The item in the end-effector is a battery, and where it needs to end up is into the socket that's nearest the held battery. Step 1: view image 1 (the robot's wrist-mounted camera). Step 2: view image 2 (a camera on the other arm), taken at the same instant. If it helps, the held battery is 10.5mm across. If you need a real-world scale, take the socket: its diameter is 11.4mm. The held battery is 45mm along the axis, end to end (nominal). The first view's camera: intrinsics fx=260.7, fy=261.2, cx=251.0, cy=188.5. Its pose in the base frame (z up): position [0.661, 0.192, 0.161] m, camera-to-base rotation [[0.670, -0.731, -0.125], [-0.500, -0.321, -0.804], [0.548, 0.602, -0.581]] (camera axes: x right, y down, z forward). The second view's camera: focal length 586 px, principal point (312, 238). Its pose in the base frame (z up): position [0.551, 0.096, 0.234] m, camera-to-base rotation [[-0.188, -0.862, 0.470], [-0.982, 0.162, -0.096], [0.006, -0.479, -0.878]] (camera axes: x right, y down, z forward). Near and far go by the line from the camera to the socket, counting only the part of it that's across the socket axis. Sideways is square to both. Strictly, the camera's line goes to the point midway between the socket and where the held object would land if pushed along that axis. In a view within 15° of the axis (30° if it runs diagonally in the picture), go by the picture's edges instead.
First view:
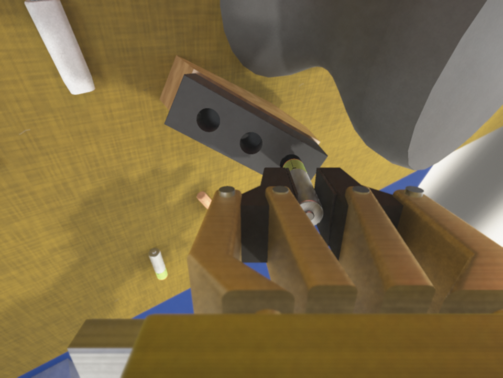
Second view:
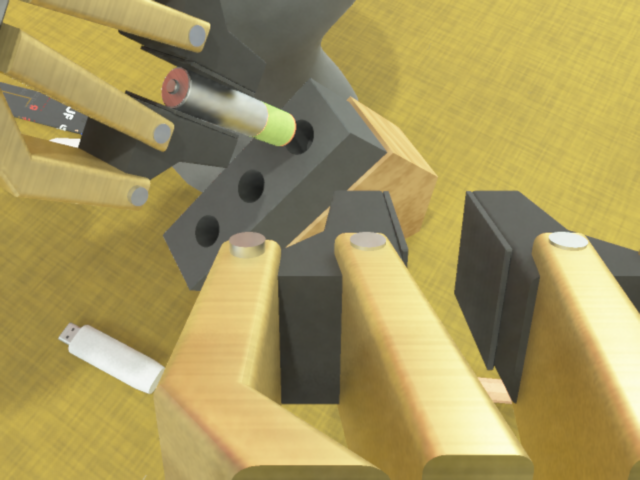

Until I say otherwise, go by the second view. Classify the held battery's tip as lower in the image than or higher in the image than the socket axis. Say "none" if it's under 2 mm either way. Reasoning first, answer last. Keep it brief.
Tip at (282, 129), socket at (299, 137)
Gap along the axis ≈ 8.1 mm
Pushed straight in, it lands at (297, 136)
Its miss has a component of 0.1 px up in the image
Scale that way ≈ 3.18 px/mm
Offset = 0.1 / 3.18 = 0.0 mm
So: none
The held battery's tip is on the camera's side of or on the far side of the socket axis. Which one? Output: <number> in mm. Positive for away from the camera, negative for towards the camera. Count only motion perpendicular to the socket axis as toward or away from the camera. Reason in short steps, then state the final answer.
The second view: tip at (282, 129), socket at (299, 137)
The first view: tip at (293, 168), socket at (290, 164)
Let g be the gap along the axis, d the offset away from the second view's camera, and s the offset downward in the second view
s ≈ 0.0 mm
In the second view it looks 5.6 mm out along the axis: 0.61 g + 0.79 d = 5.6
In the first view it looks 2.3 mm out along the axis: 0.36 g - 0.83 d - 0.43 s = 2.3
Solving: g = 8.2 mm, d = 0.8 mm
So: 0.8
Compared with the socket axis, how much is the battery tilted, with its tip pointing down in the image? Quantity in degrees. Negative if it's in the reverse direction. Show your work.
Tip at (282, 129)
30 mm back along its center line: (214, 103)
If it were straight, that would be at (216, 99)
The difference has a component of 3.8 px down in the image
At about 3.82 px/mm, that's 3.8 / 3.82 = 1.0 mm
Its tail end leans asin(1.0 / 30) = 2° that way, so its tip points up in the image
So: -2
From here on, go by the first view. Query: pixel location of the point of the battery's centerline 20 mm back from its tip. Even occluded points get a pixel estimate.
(298, 185)
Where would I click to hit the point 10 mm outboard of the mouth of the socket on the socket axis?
(293, 171)
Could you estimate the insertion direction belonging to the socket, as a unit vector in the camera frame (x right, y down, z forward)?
[0.00, -0.42, 0.91]
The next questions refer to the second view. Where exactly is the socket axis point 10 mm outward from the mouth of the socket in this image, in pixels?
(280, 128)
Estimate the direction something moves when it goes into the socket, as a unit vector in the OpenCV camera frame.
[0.54, 0.11, 0.83]
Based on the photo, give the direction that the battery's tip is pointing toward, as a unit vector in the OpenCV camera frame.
[0.56, 0.08, 0.83]
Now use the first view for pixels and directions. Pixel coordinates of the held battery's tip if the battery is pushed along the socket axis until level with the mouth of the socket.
(291, 163)
